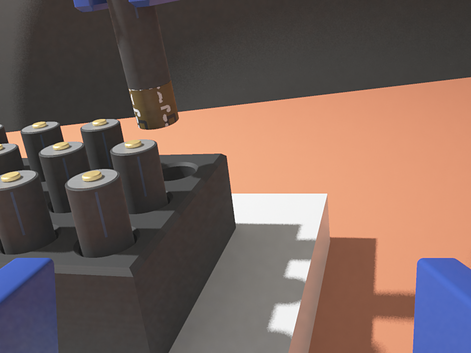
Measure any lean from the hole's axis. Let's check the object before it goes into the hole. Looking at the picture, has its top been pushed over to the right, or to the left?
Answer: Left
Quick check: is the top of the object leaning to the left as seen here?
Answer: Yes.
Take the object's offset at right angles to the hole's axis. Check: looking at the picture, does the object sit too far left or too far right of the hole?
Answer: Too far left
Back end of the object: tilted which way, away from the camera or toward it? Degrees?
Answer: Toward the camera, 3°
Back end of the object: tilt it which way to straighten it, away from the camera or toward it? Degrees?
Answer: Away from the camera, 3°
